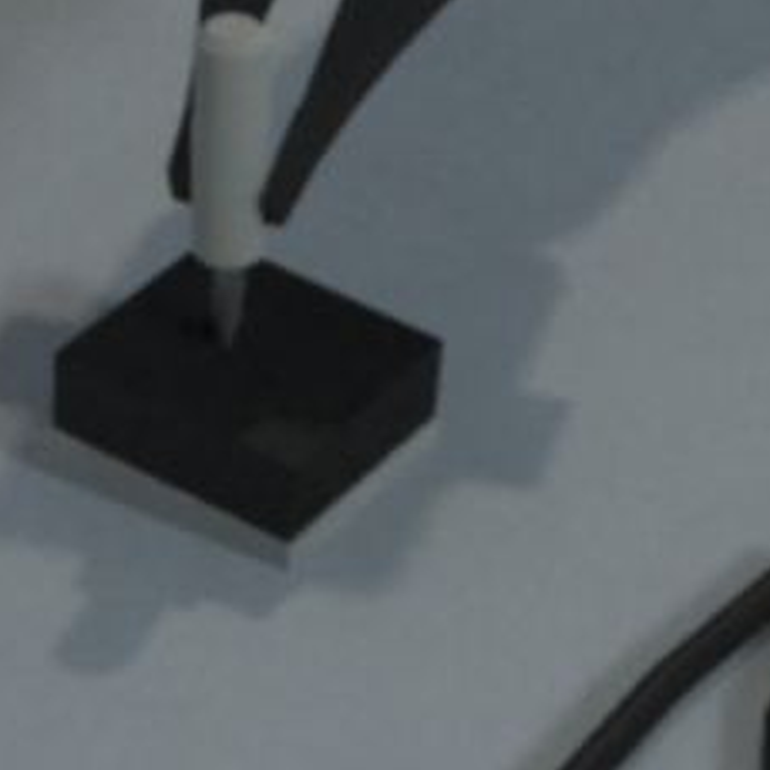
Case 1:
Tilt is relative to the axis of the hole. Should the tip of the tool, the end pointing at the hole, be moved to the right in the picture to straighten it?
No

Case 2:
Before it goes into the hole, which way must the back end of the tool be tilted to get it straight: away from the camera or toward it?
The back end must be tilted 2° toward the camera.

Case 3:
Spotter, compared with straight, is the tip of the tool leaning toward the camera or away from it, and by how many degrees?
Toward the camera, 2°

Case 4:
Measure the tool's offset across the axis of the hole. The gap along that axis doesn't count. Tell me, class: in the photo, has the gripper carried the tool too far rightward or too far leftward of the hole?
It has carried it too far rightward.

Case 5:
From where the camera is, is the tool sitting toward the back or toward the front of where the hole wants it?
front

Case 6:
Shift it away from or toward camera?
Away

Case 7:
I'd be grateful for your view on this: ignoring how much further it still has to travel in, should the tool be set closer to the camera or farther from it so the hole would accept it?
farther
